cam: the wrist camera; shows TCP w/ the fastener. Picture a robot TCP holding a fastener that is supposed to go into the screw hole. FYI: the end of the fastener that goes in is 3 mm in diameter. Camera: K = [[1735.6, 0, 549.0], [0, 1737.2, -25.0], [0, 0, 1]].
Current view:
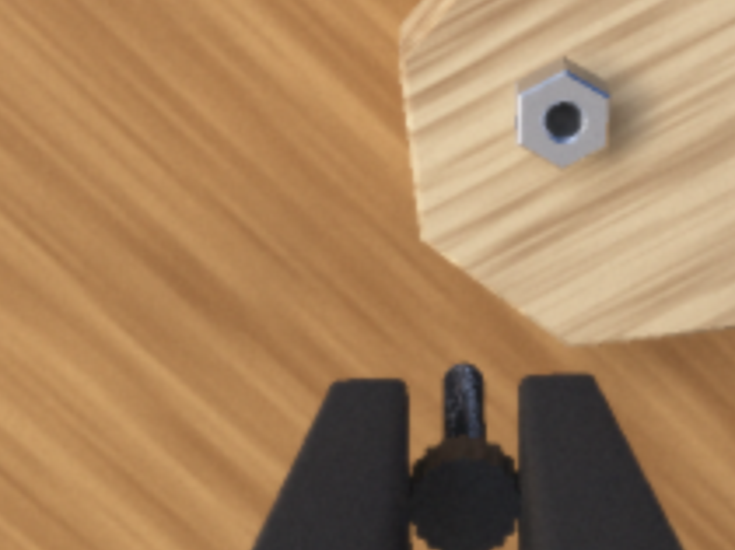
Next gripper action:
Shift the fastener 11 mm right and 4 mm to the far side. Then guide it straight in.

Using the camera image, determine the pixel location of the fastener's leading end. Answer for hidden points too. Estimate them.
(463, 380)

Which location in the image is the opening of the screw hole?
(564, 121)

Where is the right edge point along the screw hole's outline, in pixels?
(583, 119)

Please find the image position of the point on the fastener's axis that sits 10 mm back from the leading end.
(464, 452)

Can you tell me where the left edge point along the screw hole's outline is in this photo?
(544, 123)

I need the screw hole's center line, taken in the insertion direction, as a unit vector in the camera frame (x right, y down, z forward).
[-0.05, -0.25, 0.97]

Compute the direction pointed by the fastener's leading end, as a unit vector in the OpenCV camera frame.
[-0.05, -0.25, 0.97]

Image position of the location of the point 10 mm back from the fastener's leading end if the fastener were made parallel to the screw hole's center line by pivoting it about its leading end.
(464, 451)

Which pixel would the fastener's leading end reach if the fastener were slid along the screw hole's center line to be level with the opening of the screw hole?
(459, 95)
